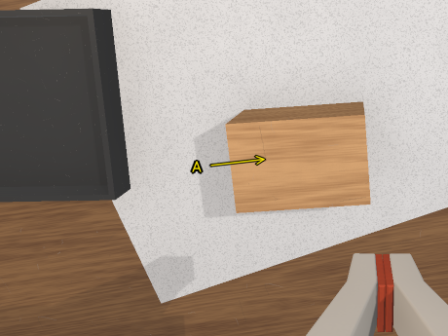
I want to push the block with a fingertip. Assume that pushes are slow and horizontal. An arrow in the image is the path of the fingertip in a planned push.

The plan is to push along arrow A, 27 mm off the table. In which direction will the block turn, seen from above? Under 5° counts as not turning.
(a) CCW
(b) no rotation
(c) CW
b
